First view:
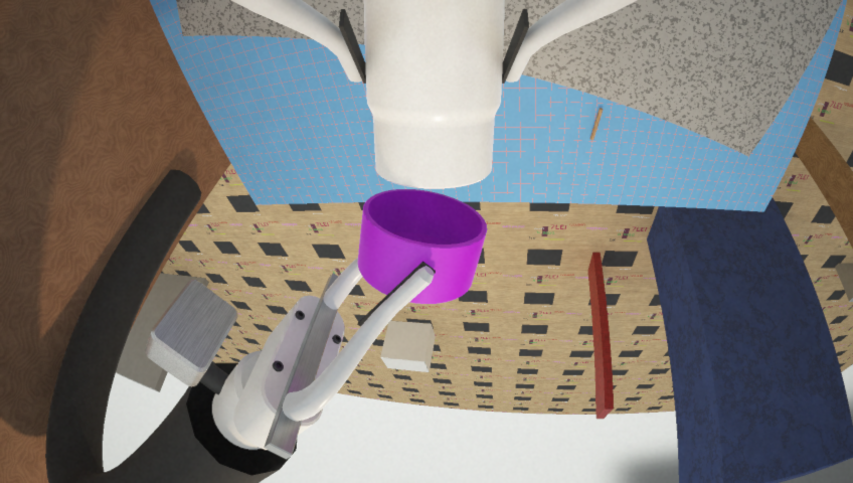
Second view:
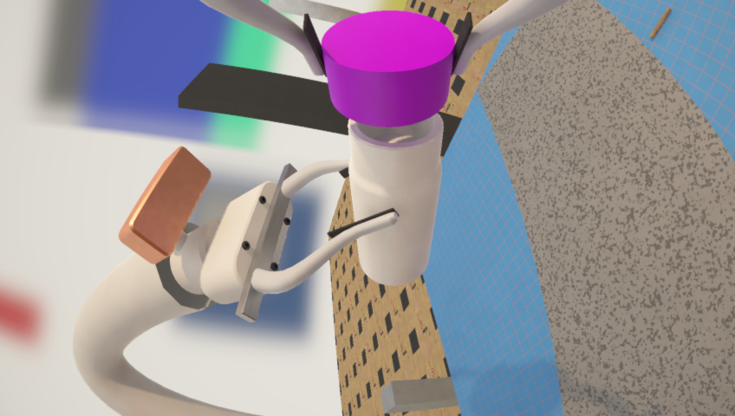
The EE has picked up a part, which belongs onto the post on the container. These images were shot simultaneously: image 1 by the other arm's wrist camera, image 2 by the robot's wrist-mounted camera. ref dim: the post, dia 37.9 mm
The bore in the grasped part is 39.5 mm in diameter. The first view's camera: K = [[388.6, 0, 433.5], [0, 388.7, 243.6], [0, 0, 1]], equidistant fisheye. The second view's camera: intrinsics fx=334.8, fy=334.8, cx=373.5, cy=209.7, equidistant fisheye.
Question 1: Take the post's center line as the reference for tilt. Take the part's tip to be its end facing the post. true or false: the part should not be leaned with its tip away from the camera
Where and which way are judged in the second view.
true
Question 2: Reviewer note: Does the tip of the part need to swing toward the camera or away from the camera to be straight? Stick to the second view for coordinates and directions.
The tip needs to swing 10.3° toward the camera.
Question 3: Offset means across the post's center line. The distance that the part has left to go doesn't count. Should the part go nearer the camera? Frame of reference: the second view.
No
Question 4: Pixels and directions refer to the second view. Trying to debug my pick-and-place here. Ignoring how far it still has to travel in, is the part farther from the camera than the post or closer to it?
Closer
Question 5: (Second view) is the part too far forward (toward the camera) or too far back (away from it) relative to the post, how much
too far forward, 2.5 mm
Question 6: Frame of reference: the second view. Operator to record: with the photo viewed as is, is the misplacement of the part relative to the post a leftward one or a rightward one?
Leftward
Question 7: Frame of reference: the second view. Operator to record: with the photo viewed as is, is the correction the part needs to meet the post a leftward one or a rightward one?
Rightward
